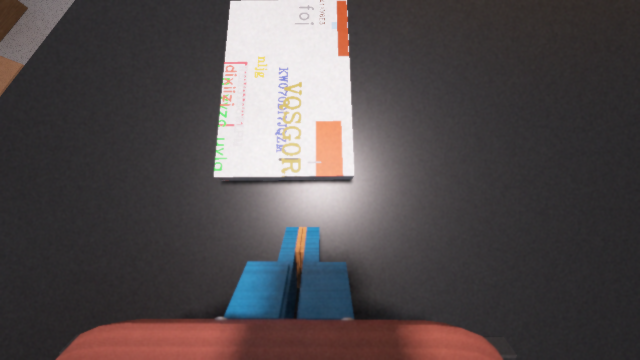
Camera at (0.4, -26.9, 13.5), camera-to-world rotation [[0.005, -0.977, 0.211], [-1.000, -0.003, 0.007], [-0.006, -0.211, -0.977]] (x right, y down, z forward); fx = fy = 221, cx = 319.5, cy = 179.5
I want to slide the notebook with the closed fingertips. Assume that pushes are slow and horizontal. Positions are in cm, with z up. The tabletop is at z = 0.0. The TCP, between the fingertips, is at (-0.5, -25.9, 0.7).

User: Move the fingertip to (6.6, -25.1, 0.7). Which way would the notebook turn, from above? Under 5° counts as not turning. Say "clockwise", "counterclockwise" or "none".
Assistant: none

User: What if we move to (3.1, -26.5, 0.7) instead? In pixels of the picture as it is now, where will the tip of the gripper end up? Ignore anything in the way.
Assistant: (314, 181)
